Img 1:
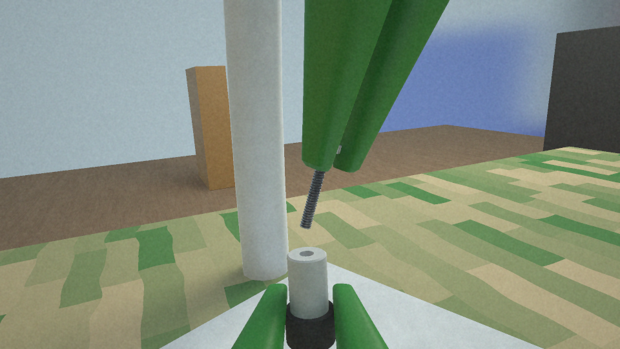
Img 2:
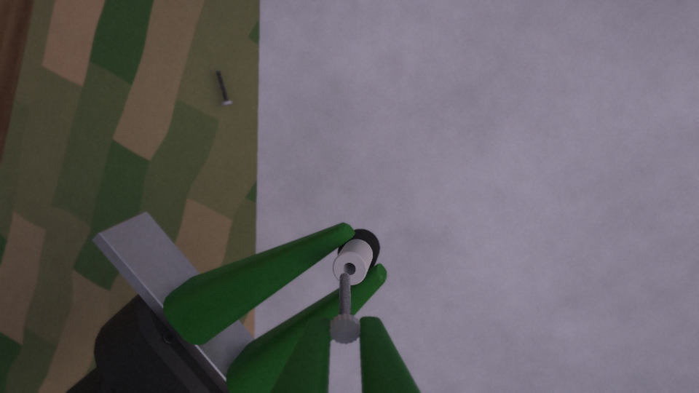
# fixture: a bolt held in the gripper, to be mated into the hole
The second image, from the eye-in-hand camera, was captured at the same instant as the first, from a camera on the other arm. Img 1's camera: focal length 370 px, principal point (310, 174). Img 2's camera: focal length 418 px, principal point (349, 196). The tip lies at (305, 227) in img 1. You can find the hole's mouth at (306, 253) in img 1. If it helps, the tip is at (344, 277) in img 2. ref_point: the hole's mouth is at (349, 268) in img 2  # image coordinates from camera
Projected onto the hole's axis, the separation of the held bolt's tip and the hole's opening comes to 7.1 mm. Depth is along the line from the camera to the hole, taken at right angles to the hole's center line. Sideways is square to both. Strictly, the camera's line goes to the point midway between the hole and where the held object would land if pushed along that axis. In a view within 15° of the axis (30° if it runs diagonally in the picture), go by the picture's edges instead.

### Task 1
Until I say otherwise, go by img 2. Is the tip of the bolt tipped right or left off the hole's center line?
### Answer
left
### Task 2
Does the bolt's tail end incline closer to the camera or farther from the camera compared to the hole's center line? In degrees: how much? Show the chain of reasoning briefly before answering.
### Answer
Tip at (344, 277)
20 mm back along its center line: (345, 324)
If it were straight, that would be at (329, 306)
The difference has a component of 10.4 px farther from the camera
At about 3.98 px/mm, that's 10.4 / 3.98 = 2.6 mm
Its tail end leans asin(2.6 / 20) = 7° that way, so its tip points closer to the camera
Final answer: 7° farther
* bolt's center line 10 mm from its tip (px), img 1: (314, 190)
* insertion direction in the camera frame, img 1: [0.05, 0.98, 0.17]
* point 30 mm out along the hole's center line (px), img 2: (326, 311)
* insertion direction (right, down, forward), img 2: [0.17, -0.15, 0.97]
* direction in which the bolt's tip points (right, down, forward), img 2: [-0.01, -0.38, 0.93]
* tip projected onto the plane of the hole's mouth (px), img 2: (349, 268)
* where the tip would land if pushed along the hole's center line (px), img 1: (306, 253)
